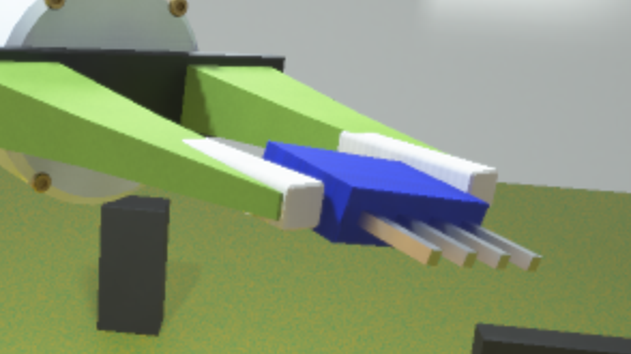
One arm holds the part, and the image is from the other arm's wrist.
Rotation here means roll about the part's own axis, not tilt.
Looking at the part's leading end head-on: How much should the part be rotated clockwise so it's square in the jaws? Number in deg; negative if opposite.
-8

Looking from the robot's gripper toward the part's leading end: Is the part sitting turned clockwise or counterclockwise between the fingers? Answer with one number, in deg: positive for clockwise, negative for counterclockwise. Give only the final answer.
-8
